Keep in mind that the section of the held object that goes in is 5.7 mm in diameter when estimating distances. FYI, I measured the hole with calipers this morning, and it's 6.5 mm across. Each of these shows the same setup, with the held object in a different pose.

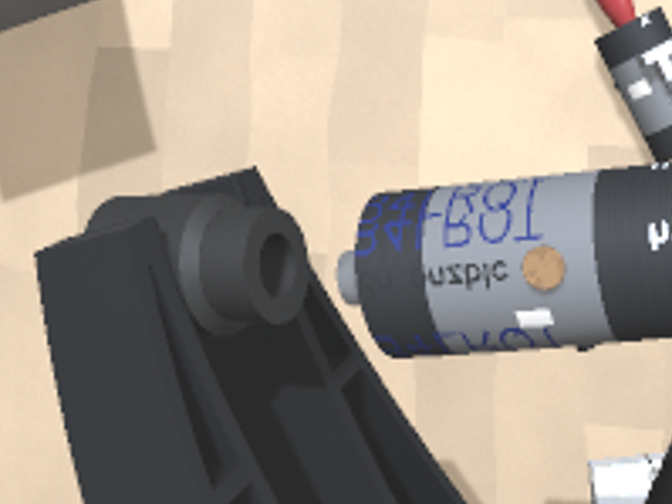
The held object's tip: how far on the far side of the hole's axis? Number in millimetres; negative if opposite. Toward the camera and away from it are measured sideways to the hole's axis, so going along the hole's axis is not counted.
5

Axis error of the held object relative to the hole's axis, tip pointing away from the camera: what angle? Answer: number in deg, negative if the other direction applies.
-5.8

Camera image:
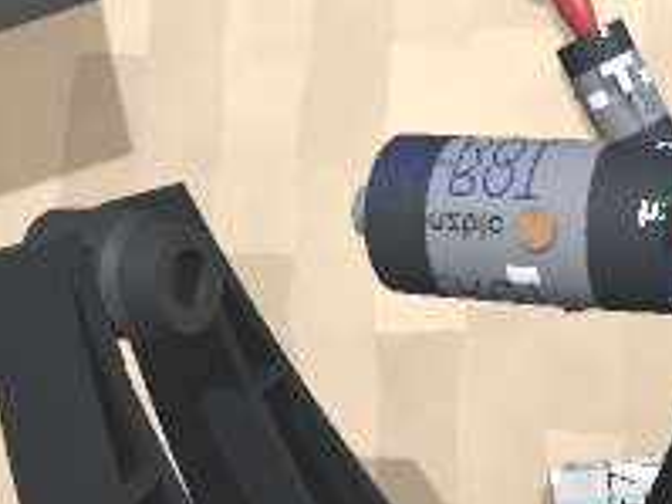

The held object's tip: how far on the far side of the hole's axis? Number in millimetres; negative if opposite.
9

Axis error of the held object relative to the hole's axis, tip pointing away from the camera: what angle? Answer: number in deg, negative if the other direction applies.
-1.5

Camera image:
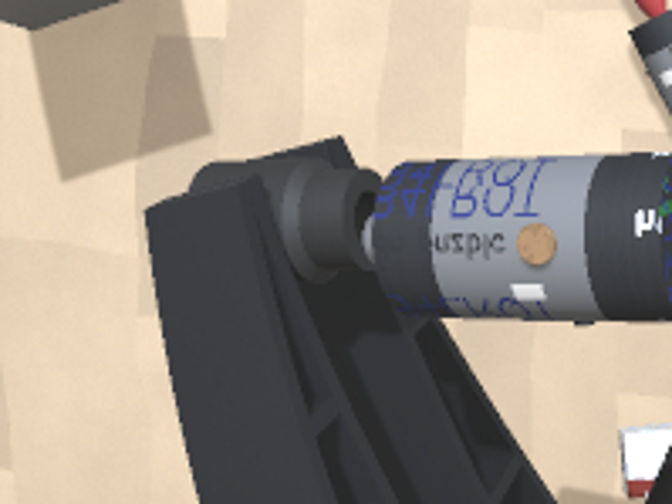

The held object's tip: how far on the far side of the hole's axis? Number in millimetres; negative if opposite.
-3

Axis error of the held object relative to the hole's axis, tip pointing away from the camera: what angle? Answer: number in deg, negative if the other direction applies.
2.6
